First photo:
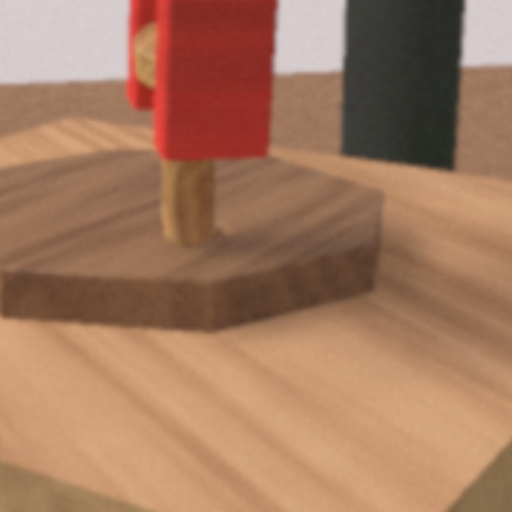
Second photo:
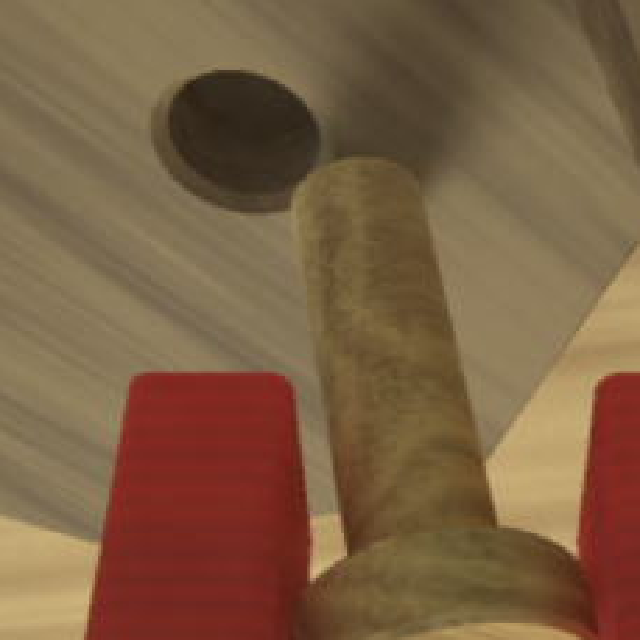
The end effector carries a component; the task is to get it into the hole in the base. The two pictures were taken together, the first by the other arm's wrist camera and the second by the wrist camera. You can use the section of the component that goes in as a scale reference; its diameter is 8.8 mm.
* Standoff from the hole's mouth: 1 mm
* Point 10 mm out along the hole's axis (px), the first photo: [197, 173]
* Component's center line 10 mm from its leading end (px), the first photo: [188, 184]
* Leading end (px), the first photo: [189, 235]
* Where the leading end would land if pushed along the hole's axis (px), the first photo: [189, 241]
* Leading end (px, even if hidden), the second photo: [354, 198]
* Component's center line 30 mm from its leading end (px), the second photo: [432, 588]
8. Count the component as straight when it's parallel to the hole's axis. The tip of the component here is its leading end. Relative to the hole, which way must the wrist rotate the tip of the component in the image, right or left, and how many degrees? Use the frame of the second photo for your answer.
Right, 16 degrees
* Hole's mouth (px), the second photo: [241, 144]
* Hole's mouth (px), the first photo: [197, 228]
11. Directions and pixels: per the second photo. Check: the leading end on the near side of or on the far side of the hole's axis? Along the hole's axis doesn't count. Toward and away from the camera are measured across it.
Far side
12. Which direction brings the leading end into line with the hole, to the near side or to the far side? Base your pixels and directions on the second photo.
Near side
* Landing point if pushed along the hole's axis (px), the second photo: [357, 186]
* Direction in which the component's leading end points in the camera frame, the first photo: [0.03, 0.85, 0.53]
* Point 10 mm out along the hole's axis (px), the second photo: [213, 251]
